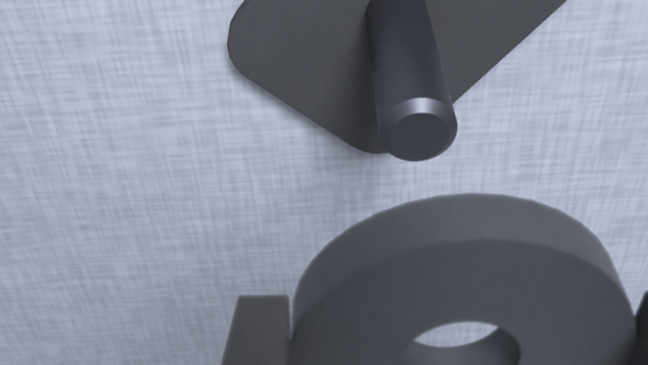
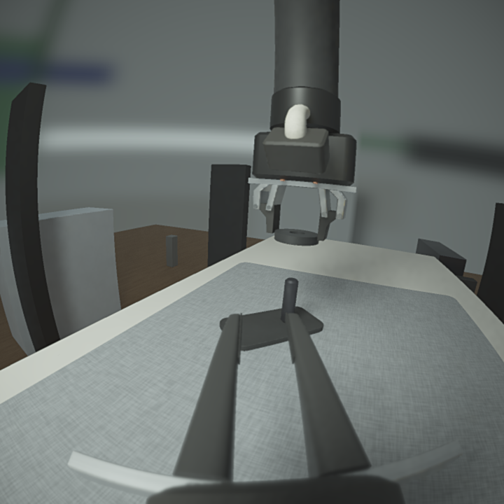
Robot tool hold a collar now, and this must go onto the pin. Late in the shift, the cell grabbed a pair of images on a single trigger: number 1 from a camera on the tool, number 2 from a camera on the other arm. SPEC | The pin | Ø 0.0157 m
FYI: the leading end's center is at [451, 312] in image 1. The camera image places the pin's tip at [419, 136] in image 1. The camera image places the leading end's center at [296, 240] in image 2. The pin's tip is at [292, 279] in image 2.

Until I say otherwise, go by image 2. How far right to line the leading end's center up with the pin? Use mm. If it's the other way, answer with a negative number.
-0.2
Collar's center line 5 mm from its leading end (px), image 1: [456, 339]
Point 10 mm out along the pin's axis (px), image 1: [425, 168]
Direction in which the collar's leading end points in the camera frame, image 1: [-0.01, -0.65, 0.76]
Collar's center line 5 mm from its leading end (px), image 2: [296, 236]
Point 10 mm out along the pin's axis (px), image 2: [292, 270]
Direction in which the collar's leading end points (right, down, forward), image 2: [-0.06, 0.97, 0.25]
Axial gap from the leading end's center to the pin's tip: 44.1 mm
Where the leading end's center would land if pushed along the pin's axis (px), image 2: [292, 279]
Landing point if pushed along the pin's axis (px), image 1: [418, 137]
